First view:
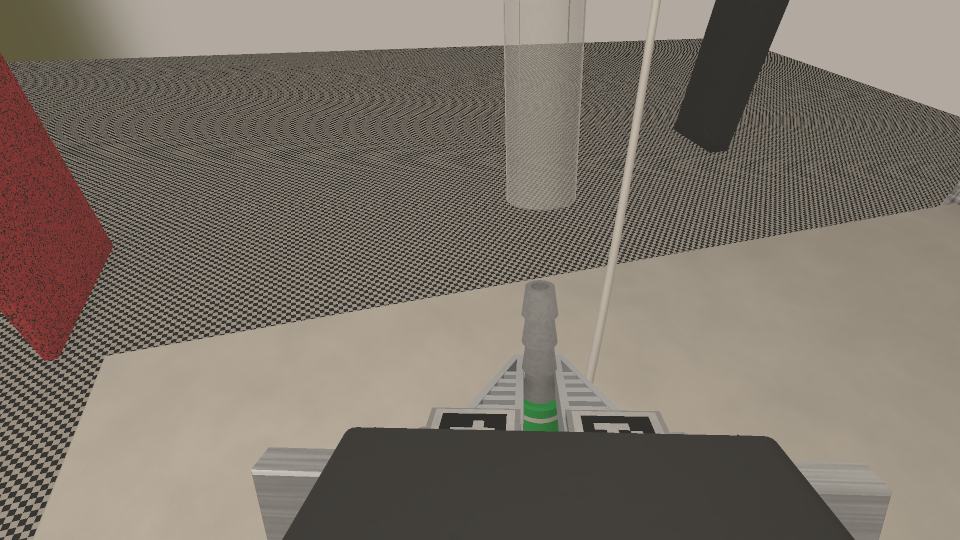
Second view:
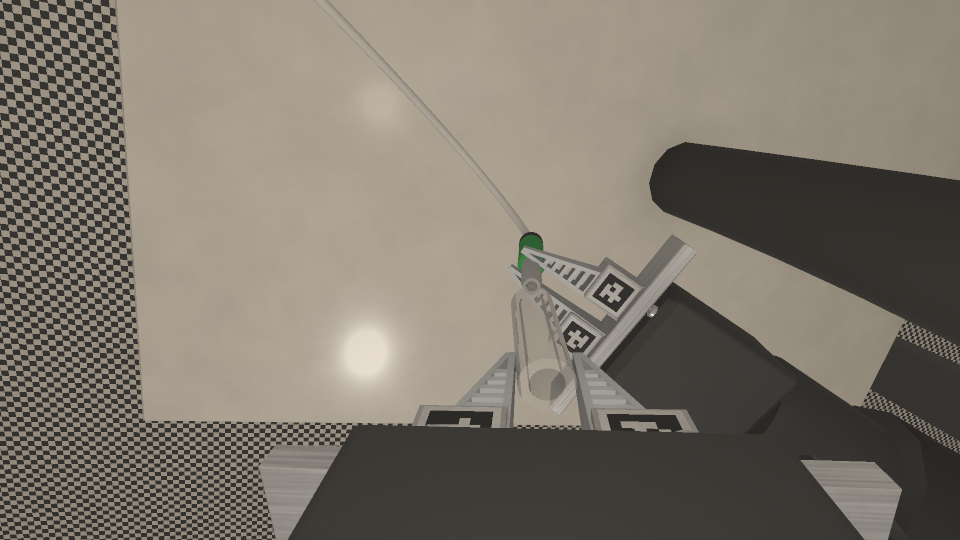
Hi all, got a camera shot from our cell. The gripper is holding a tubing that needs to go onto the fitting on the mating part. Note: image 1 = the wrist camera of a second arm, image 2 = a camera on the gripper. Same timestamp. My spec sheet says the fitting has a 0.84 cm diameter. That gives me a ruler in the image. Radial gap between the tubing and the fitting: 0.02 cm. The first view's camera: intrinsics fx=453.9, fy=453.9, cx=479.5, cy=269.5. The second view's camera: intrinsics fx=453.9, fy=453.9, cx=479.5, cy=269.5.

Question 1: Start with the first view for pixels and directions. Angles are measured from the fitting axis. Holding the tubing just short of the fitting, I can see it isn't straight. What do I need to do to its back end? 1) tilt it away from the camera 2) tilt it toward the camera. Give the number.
1
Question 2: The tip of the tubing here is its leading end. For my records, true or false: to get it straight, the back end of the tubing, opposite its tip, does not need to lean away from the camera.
False
